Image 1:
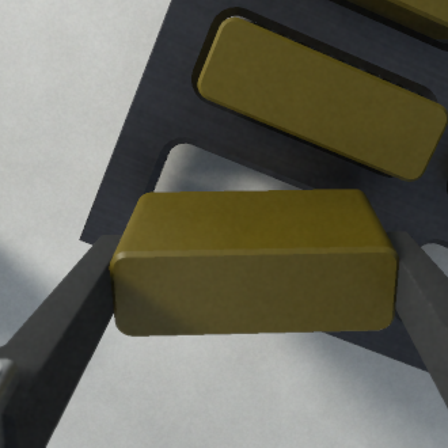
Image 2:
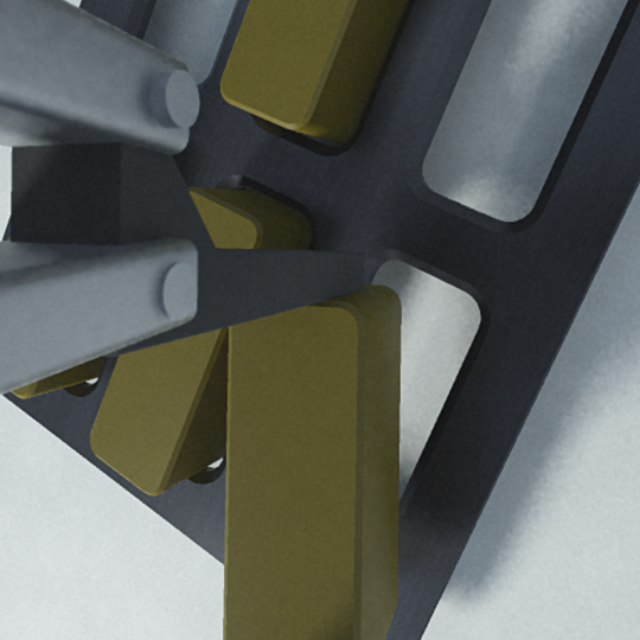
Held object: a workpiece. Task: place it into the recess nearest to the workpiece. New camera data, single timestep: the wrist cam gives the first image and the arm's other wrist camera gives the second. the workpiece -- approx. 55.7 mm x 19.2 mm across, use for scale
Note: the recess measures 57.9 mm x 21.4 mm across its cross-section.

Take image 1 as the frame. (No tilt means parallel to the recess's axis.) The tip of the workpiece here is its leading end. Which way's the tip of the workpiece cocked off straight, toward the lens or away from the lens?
Toward
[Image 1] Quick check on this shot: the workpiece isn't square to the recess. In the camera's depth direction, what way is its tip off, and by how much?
Toward the camera, 7.6°
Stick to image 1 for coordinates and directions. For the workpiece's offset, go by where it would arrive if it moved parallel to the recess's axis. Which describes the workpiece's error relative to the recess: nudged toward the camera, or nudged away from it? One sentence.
It's nudged toward the camera.
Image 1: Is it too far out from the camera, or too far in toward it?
Too far in toward the camera, 1.2 mm.
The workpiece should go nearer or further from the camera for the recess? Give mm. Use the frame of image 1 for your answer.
Further, 1.2 mm.
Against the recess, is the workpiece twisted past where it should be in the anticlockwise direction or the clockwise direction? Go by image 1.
anticlockwise
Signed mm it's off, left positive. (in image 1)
2.2 mm
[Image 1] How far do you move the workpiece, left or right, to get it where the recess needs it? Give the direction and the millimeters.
2.2 mm right
